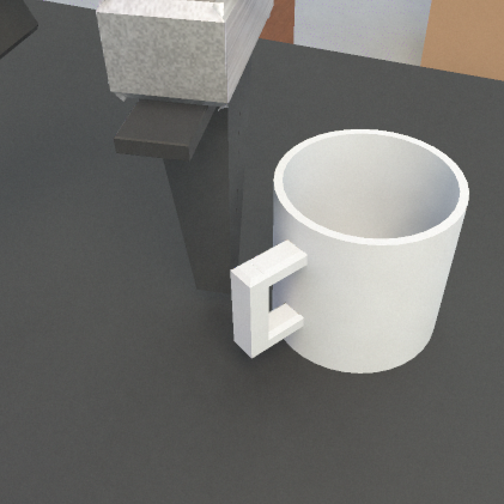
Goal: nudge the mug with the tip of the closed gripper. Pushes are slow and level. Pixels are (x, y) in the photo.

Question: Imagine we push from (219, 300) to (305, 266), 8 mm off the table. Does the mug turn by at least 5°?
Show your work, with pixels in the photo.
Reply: In the photo, it goes mostly right.
The center of mass is at (349, 266). Projected to the push's height, it's at (345, 302).
The push's line passes above the center of mass.
Pushing right, above the center of mass, turns it clockwise.
Answer: Yes.
